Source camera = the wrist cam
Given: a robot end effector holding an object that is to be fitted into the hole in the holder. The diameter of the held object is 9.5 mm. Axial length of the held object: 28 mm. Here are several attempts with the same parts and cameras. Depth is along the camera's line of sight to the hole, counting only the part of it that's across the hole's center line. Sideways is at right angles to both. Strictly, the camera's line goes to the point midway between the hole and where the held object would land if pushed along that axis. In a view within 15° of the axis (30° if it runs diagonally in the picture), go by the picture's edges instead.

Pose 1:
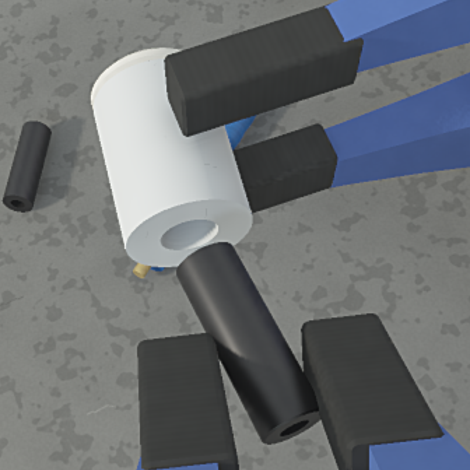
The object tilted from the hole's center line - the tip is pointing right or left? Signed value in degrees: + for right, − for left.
-12
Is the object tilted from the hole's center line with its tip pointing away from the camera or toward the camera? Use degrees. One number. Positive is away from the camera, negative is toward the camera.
0
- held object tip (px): (205, 261)
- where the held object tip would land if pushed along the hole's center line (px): (189, 203)

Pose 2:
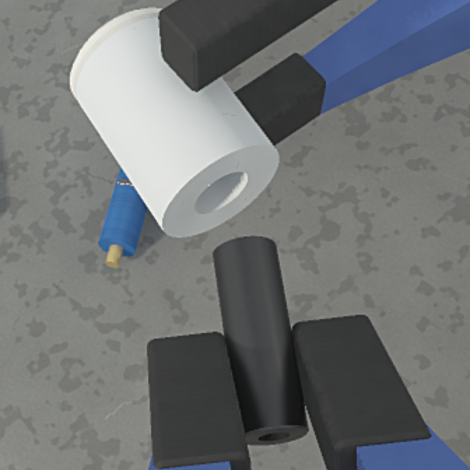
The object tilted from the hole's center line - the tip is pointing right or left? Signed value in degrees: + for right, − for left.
23
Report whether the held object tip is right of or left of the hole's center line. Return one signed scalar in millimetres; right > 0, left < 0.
-2
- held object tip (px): (244, 251)
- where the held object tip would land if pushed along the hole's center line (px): (205, 194)

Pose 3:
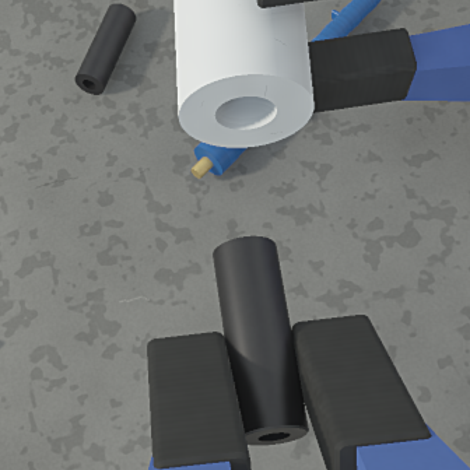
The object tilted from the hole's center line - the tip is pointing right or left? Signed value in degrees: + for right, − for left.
-5
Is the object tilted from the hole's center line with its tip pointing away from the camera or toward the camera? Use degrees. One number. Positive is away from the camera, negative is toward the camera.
3
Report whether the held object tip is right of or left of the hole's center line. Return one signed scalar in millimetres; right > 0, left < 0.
-2
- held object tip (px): (244, 251)
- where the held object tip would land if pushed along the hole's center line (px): (235, 110)

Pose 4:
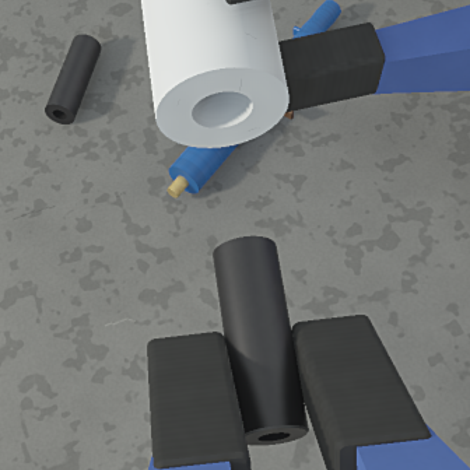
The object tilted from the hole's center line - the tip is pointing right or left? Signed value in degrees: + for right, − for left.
0
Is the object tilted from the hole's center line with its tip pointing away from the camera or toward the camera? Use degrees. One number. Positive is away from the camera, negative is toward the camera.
0
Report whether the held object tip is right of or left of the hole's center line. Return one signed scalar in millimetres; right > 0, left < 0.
0
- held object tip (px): (244, 251)
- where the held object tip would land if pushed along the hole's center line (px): (222, 110)
